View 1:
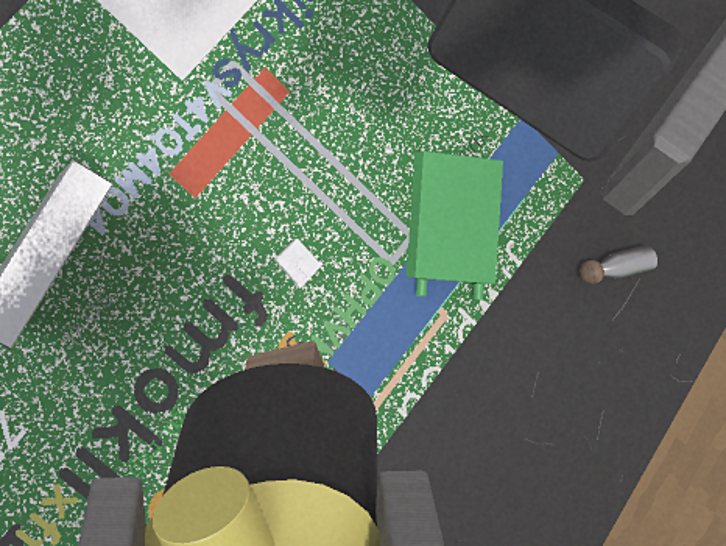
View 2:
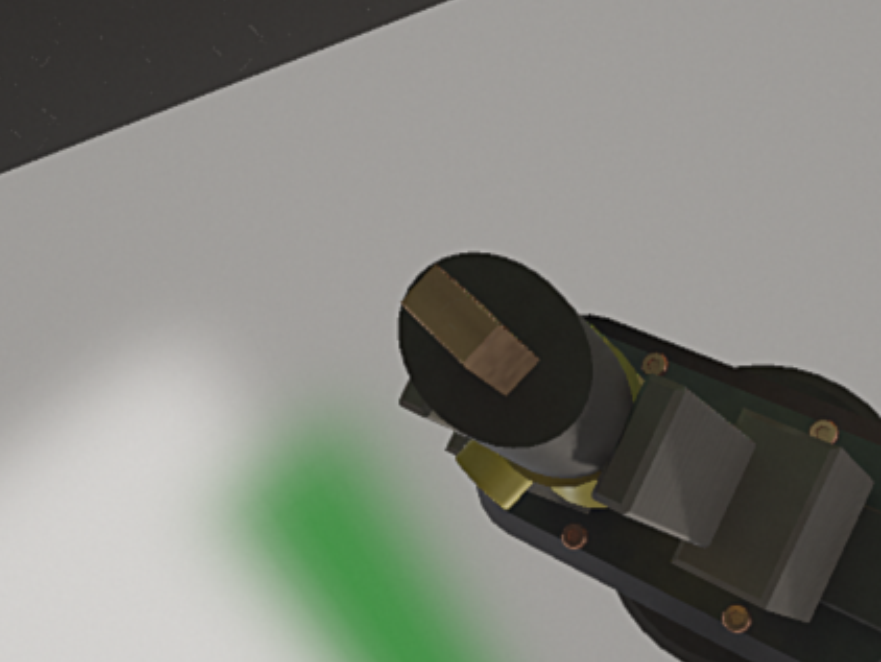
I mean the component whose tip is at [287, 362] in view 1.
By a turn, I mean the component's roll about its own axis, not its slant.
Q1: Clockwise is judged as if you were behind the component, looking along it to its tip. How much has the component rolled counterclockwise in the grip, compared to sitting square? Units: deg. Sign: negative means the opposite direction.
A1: 19
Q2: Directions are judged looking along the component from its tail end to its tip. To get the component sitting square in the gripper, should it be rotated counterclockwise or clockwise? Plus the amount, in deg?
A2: clockwise, 19°
